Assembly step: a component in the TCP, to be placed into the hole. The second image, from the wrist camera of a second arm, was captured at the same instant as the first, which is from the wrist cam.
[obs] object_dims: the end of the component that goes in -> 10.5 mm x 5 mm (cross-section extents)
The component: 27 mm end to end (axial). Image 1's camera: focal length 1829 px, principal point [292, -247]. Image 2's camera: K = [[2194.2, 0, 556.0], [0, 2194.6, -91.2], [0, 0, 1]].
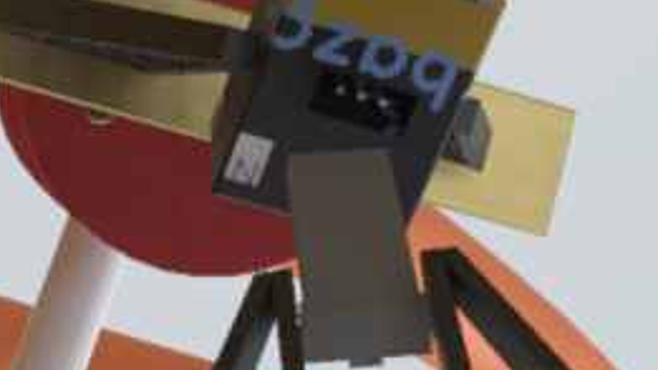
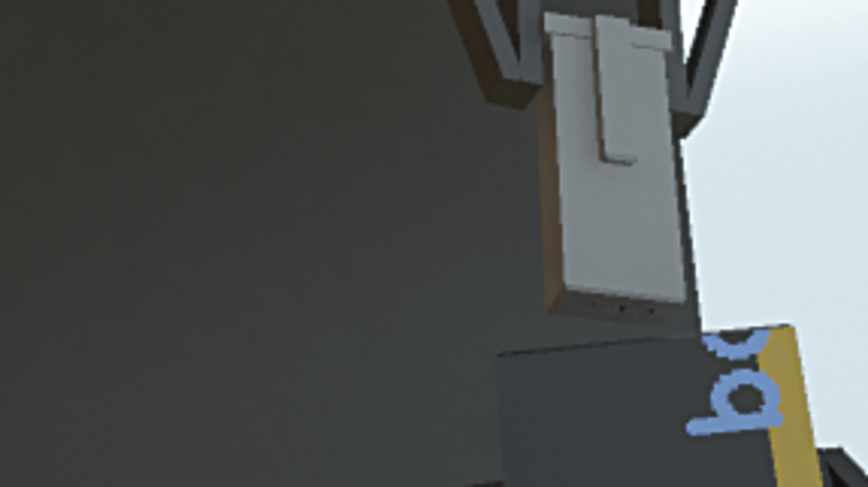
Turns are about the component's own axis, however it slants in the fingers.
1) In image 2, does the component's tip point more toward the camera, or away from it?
Toward
